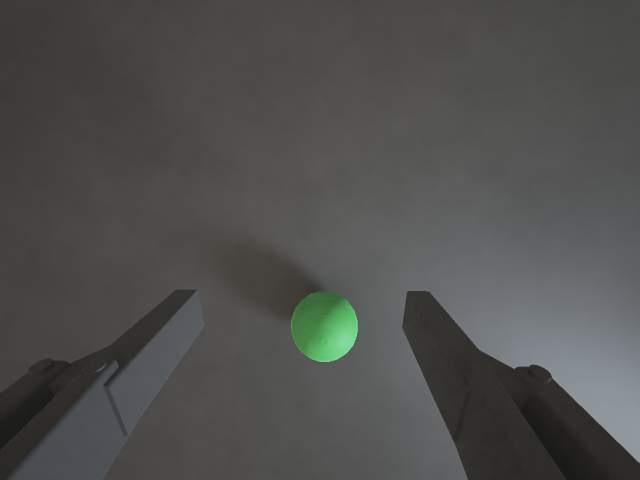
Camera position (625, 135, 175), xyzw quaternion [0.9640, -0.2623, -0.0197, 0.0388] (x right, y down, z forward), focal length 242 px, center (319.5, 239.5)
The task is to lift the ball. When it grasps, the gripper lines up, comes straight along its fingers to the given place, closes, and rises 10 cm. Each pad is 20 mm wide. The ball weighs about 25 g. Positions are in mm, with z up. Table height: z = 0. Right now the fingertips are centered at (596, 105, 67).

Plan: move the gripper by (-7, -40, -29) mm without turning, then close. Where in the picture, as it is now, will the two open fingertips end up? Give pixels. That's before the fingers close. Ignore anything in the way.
(252, 351) and (410, 353)

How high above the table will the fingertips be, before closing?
38 mm

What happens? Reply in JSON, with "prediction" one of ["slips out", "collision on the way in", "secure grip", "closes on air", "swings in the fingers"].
{"prediction": "slips out"}
